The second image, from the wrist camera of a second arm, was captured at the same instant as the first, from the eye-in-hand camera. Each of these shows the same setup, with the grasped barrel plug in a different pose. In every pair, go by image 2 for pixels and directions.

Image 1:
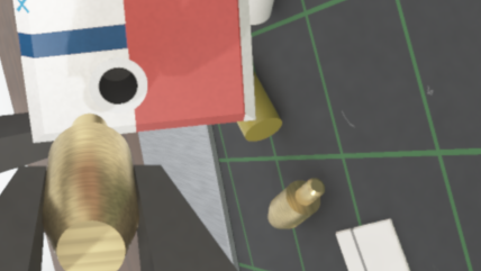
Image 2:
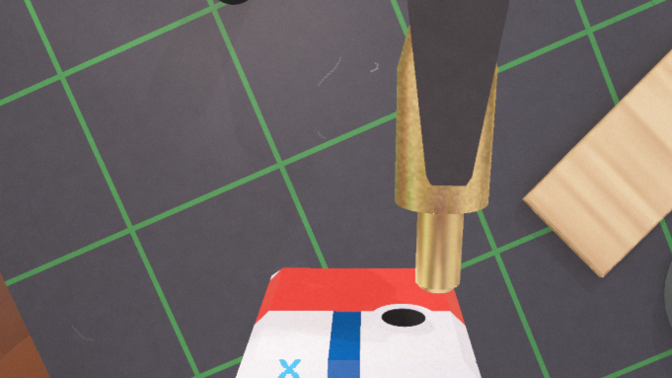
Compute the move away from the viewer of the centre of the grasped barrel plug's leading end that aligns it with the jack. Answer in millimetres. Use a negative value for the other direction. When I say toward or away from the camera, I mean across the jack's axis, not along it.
4.5
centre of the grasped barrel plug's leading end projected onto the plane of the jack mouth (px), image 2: [435, 333]
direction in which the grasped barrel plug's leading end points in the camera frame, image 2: [0.00, 0.93, 0.37]

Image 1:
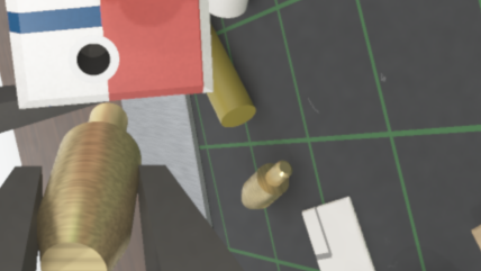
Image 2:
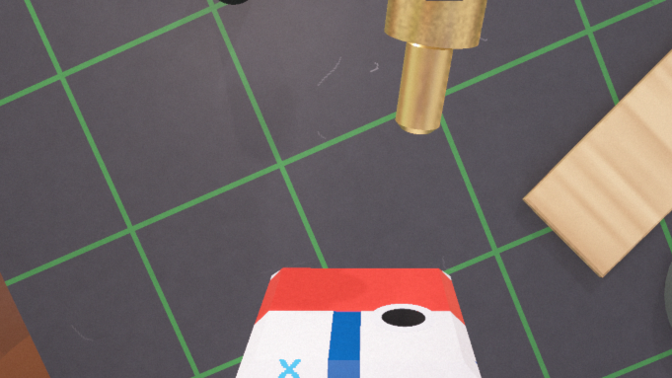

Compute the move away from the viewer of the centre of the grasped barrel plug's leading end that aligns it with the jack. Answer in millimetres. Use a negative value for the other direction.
-2.1
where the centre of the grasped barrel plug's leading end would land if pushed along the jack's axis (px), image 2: [410, 311]
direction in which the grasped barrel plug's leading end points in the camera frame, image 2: [-0.11, 0.85, 0.51]
